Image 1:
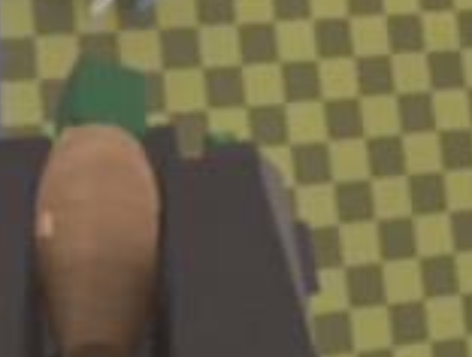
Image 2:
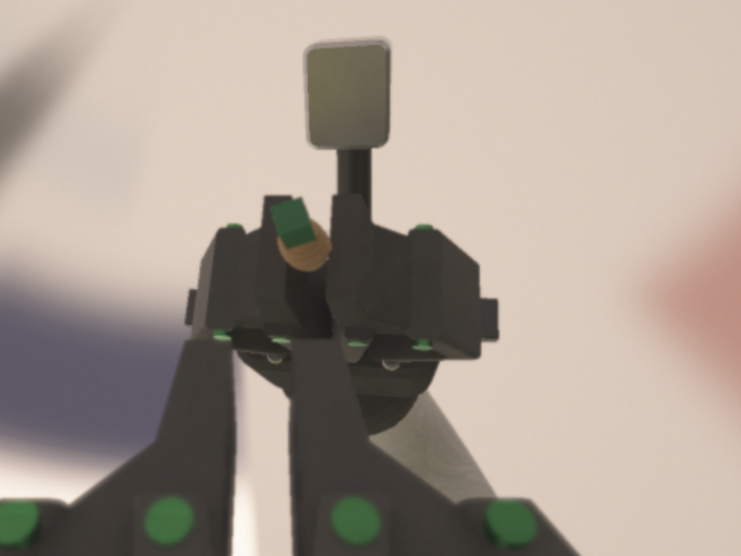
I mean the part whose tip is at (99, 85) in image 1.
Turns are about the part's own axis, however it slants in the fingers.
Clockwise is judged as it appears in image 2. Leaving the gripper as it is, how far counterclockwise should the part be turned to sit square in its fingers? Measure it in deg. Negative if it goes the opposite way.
-20

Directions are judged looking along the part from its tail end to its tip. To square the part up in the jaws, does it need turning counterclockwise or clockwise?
counterclockwise
